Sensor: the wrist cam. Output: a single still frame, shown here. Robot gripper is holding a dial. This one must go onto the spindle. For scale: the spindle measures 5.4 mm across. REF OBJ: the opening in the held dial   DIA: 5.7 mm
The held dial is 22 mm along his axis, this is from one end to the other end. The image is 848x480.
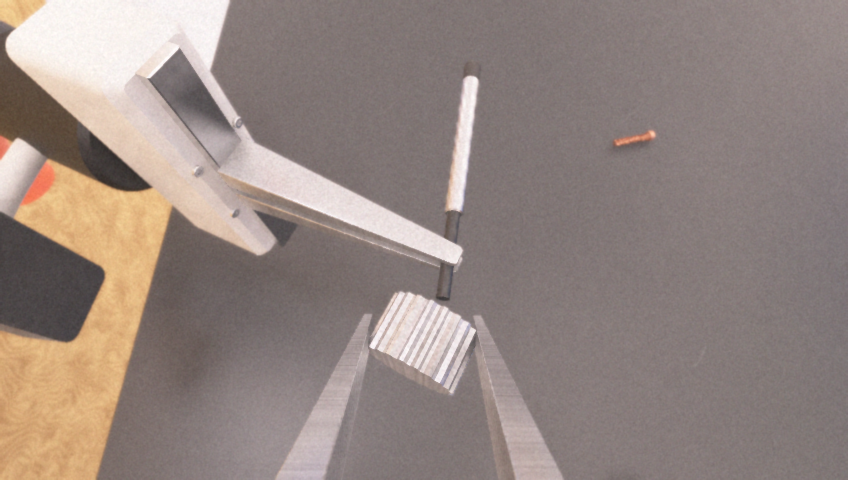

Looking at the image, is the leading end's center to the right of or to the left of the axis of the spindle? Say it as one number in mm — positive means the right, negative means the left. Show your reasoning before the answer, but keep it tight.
Leading end at [435, 316], spindle at [442, 298]
Gap along the axis ≈ 8.0 mm
Pushed straight on, it lands at [438, 296]
Its miss has a component of 4.4 px to the left
Scale that way ≈ 2.65 px/mm
Offset = 4.4 / 2.65 = 1.7 mm
Answer: -1.7

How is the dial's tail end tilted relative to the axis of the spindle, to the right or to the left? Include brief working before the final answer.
Leading end at [435, 316]
20 mm back along its center line: [410, 366]
If it were straight, that would be at [428, 372]
The difference has a component of 18.7 px to the left
At about 2.85 px/mm, that's 18.7 / 2.85 = 6.6 mm
Its tail end leans asin(6.6 / 20) = 19° that way, so its leading end points to the right
Answer: left

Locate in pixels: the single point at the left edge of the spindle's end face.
[435, 297]

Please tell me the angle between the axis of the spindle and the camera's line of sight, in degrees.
73°

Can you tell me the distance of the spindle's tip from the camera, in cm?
17.0 cm

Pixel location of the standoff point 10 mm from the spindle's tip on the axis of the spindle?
[439, 324]

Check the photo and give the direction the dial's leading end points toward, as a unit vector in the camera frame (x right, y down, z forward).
[0.46, -0.81, 0.37]

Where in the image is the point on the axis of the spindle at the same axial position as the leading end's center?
[440, 319]
